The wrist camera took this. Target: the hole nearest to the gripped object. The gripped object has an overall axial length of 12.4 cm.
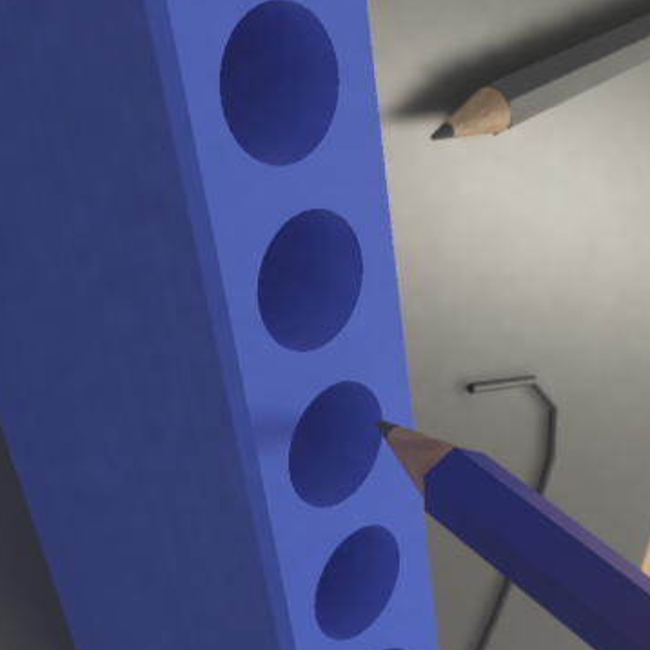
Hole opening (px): (337, 444)
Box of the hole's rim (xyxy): [288, 380, 382, 507]
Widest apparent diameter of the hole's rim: 132 px
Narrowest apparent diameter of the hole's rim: 86 px
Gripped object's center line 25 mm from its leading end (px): (492, 511)
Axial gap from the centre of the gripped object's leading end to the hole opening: 2.2 mm
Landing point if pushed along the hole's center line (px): (366, 418)
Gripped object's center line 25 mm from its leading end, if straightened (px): (532, 478)
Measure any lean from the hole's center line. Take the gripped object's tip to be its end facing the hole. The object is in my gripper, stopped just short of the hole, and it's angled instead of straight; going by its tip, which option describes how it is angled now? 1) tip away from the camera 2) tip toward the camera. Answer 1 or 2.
1
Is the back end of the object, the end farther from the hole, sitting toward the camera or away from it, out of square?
Toward the camera
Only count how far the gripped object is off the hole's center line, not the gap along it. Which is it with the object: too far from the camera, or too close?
Too far from the camera, 3.6 mm.
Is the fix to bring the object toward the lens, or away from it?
Toward the lens, 3.6 mm.
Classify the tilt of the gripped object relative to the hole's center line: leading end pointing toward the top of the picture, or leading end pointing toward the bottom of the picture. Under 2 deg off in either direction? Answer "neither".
Up
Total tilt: 17 deg
